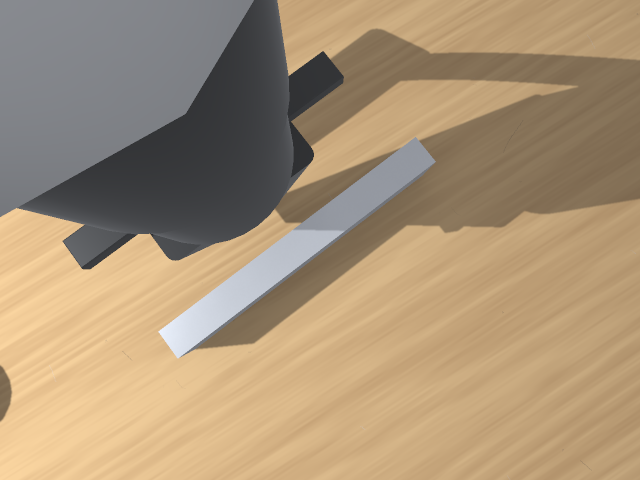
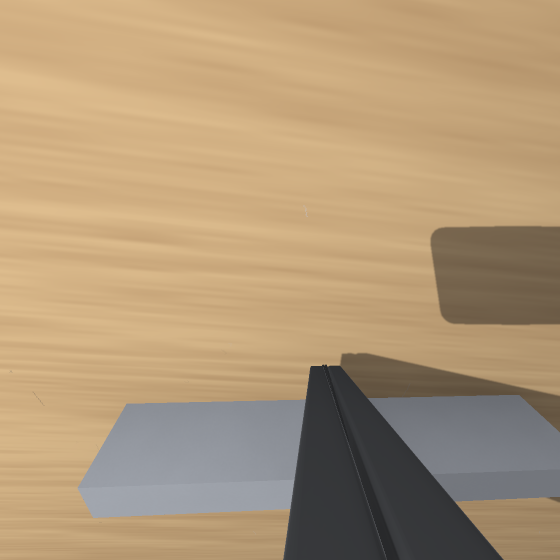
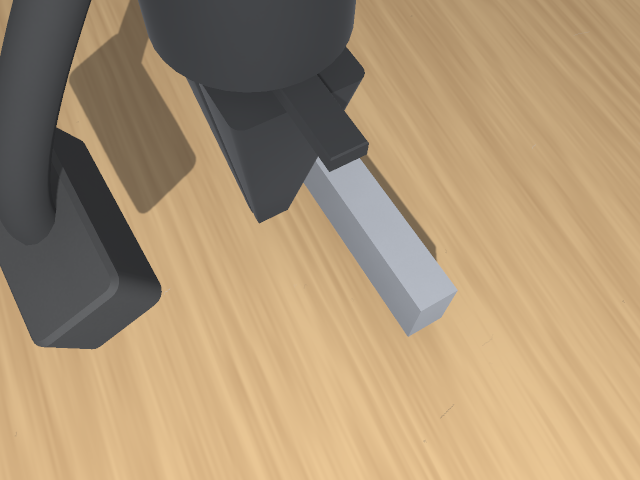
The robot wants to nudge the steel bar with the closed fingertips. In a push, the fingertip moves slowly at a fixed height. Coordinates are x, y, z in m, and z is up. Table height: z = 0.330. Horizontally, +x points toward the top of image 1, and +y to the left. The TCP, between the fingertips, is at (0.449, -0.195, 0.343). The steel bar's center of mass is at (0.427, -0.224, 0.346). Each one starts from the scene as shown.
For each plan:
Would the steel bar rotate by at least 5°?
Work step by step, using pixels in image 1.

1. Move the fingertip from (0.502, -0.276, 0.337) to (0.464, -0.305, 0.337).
Center of mass: (300, 247)
Path: (386, 128) to (433, 187)
Looking along the push, its line passes 0.087 m left of the center of mass.
Pushing on the left turns it clockwise.
Answer: Yes.

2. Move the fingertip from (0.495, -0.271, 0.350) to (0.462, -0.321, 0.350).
Center of mass: (300, 247)
Path: (381, 132) to (467, 187)
Looking along the push, its line passes 0.083 m left of the center of mass.
Pushing on the left turns it clockwise.
Answer: Yes.
